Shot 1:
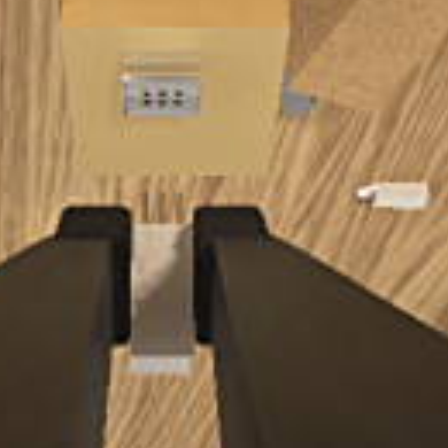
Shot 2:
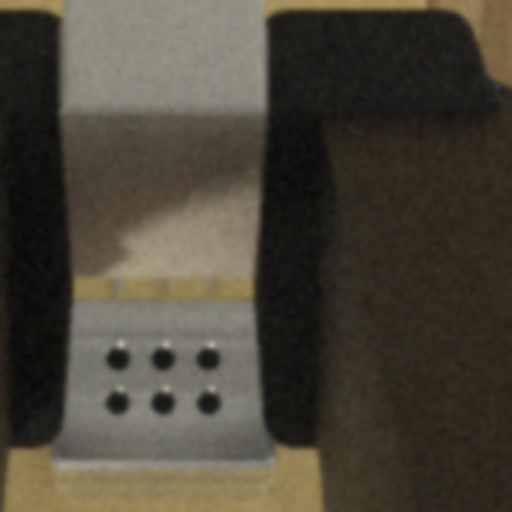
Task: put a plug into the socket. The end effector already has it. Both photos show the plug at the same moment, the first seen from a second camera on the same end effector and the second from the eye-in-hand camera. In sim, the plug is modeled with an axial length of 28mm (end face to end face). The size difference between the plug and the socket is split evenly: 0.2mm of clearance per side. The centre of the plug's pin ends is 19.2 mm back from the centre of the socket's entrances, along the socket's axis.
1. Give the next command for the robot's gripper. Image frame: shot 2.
It's lined up and straight, so push it straight in.
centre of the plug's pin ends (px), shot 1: (162, 198)
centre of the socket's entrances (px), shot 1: (162, 98)
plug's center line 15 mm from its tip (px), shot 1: (162, 285)
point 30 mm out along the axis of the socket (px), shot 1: (161, 259)
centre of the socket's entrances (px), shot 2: (163, 379)
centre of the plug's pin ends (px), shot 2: (163, 262)
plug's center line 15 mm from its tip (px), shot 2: (163, 153)
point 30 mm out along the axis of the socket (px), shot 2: (167, 188)
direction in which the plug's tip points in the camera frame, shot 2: [0.00, 0.45, 0.89]
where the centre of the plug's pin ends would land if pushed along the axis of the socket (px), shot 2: (161, 377)
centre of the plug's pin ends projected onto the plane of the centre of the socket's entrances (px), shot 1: (163, 99)
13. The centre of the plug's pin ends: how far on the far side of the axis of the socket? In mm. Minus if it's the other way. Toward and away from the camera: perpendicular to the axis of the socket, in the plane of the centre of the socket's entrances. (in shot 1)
+0.1
